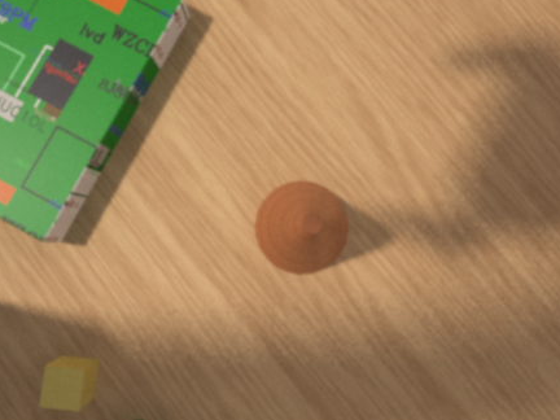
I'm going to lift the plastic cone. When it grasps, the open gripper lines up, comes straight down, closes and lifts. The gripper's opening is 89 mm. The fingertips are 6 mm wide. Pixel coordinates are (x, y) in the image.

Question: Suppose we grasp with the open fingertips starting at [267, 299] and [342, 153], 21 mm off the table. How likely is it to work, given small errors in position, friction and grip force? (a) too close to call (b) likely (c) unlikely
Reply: b
